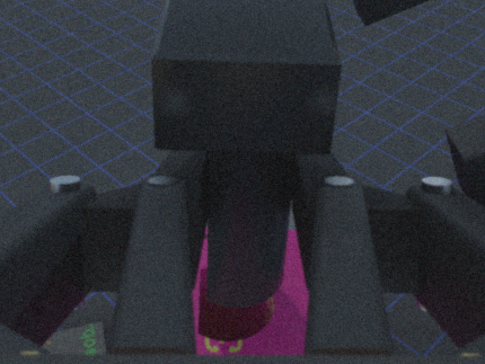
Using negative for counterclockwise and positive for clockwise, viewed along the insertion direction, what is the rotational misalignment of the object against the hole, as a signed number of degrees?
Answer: +2°

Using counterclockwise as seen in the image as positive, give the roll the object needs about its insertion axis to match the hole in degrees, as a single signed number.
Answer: 2

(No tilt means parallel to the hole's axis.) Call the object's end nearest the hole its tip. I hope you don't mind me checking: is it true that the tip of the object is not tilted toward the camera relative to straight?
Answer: No

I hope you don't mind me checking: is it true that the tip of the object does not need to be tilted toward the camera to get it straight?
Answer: Yes

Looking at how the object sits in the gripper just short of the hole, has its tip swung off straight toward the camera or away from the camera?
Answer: Its tip has swung 2° toward the camera.

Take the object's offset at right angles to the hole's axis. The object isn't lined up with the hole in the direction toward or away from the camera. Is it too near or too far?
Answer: Too far

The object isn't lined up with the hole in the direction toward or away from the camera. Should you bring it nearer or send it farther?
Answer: Nearer

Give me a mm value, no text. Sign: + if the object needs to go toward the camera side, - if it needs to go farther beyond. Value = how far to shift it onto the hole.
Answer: 2.7

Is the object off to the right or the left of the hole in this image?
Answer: The right

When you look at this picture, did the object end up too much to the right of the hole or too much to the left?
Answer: right

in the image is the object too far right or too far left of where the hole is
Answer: too far right
